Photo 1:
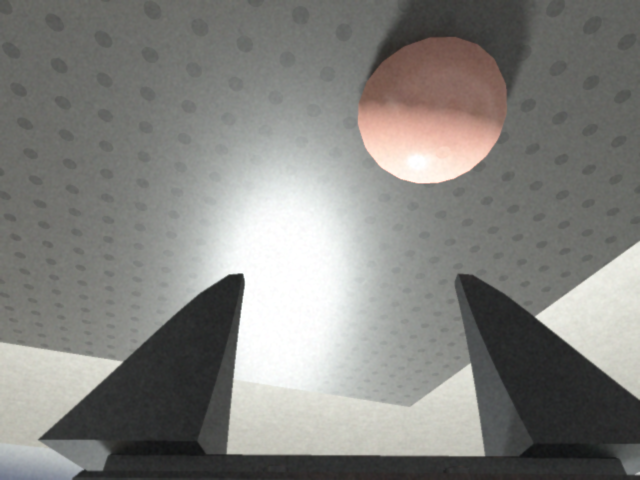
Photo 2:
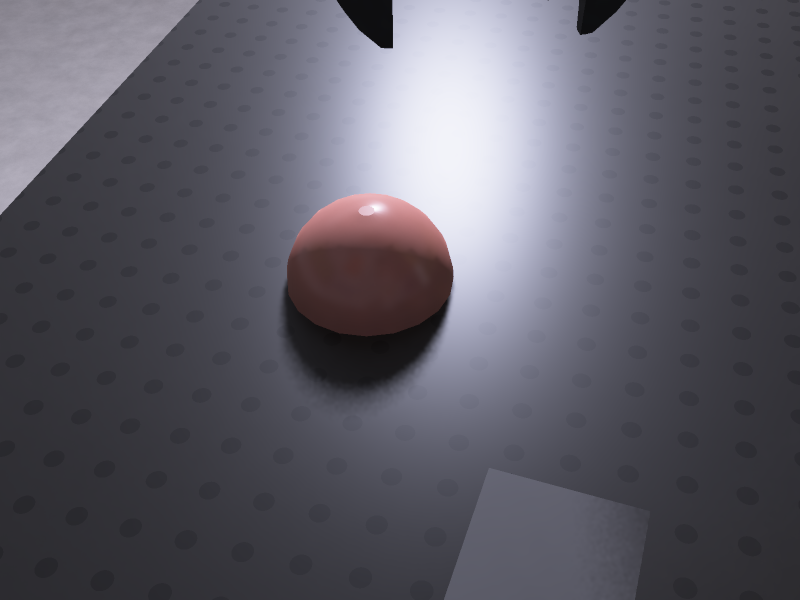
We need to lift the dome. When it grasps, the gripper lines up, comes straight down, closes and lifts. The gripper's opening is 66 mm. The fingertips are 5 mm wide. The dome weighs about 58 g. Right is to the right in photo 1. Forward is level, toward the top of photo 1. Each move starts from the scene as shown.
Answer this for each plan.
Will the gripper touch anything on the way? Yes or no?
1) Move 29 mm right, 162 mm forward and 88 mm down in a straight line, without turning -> Yes
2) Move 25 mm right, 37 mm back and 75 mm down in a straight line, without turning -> No
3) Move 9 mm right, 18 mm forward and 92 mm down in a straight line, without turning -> Yes
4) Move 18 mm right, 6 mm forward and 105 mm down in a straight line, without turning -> Yes
